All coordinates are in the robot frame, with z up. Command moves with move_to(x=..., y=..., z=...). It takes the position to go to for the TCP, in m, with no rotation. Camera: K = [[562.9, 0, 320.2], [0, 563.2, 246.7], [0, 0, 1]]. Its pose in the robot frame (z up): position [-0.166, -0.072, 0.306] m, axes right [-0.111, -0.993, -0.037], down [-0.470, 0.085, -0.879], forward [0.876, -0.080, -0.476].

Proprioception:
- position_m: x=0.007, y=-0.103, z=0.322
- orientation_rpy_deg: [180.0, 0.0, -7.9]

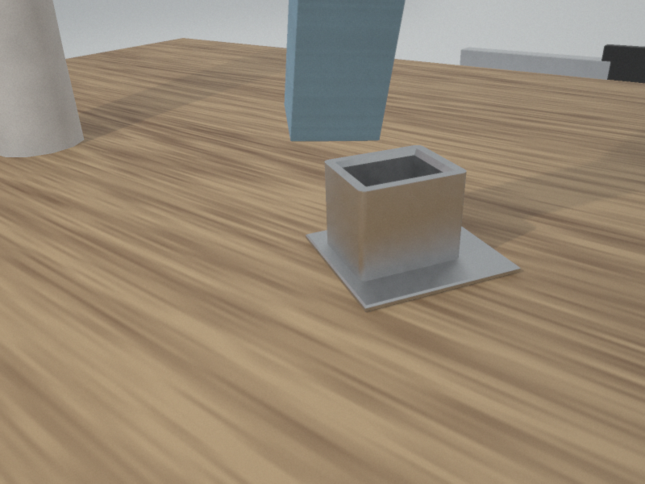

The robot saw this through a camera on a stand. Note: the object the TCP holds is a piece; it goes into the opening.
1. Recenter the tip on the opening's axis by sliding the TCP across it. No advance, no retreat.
move_to(x=0.013, y=-0.128, z=0.322)
